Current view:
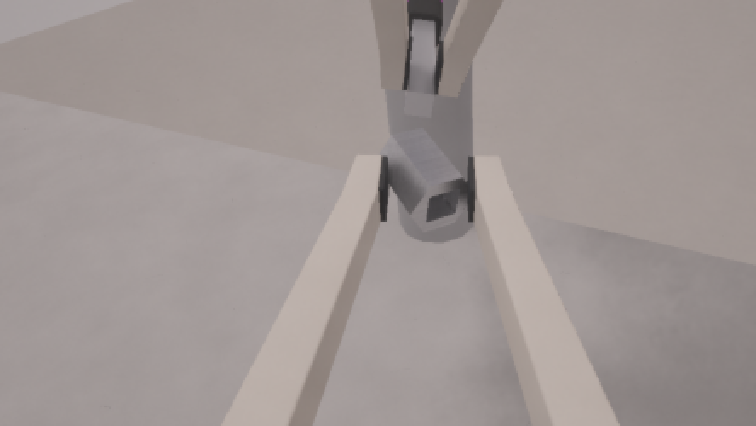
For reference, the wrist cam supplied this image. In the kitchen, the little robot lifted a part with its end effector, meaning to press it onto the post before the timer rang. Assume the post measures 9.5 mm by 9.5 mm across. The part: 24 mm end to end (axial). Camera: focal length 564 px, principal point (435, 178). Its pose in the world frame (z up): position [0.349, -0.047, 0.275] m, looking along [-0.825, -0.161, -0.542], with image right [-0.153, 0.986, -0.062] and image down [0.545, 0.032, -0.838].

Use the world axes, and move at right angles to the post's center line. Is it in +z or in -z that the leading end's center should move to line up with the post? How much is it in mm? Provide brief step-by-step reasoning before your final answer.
Move right ≈ 3.8 mm, along [-0.16, 0.98, -0.14]
Move away from the camera ≈ 0.5 mm, along [-0.10, -0.16, -0.98]
z: 3.8 × -0.14 + 0.5 × -0.98 = -1.0 mm
Answer: -z, 1.0 mm
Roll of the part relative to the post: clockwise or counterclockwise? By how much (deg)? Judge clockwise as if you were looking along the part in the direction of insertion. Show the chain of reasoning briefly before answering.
Across its leading end, its midline runs from (375, 161) to (431, 146)
Matched to the post, that would run from (375, 160) to (431, 147)
So it's rolled about 2° counterclockwise
Answer: counterclockwise, 2°
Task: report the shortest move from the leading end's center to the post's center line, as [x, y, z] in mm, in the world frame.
[-0.7, 3.7, -1.0]
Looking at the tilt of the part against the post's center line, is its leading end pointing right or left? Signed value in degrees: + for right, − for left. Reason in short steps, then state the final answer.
Leading end at (404, 153)
20 mm back along its center line: (435, 195)
If it were straight, that would be at (401, 197)
The difference has a component of 34.6 px right
At about 3.57 px/mm, that's 34.6 / 3.57 = 9.7 mm
Its back end leans asin(9.7 / 20) = 29° that way, so its leading end points left
Answer: -29
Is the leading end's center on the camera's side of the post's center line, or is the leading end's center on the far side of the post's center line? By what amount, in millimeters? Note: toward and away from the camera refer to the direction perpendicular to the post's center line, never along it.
camera's side, 0.5 mm
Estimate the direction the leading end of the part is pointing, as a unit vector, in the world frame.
[-0.78, -0.59, 0.21]
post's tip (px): (419, 104)
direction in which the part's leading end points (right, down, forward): [-0.48, -0.62, 0.62]
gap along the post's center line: 28.8 mm
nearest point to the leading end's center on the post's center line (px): (416, 155)
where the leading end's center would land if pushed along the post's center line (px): (408, 102)
